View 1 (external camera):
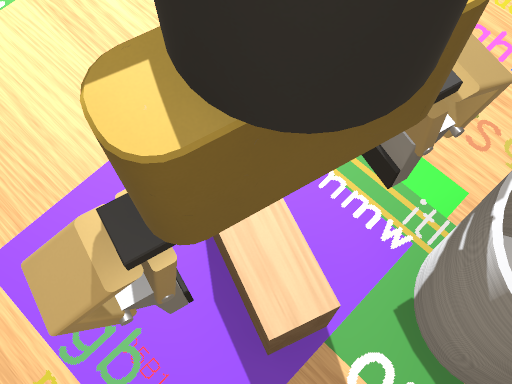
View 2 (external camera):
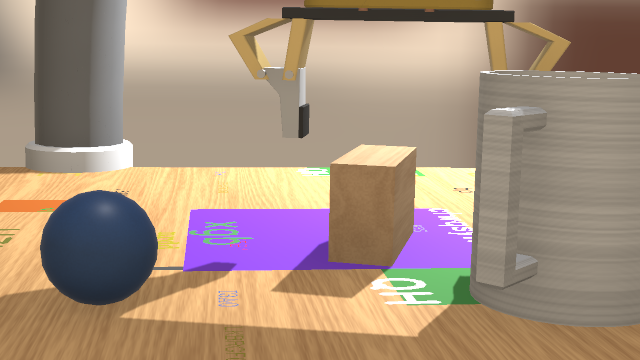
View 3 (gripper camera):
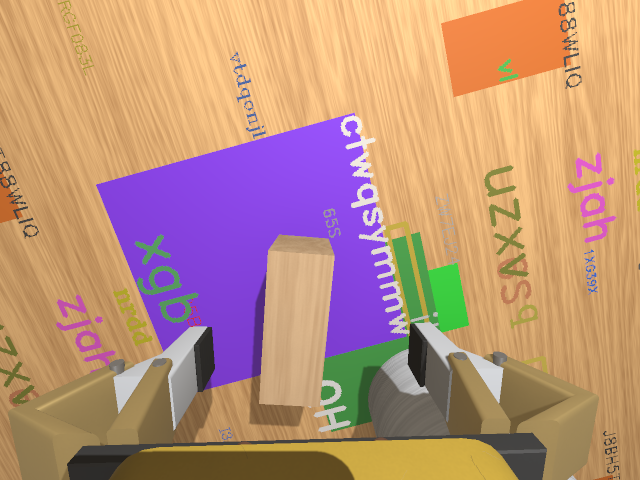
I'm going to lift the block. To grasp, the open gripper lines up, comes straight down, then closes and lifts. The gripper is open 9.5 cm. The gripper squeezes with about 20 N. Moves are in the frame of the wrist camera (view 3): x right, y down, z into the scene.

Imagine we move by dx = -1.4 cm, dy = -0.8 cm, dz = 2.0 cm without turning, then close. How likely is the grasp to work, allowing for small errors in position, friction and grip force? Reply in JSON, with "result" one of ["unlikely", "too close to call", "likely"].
{"result": "likely"}
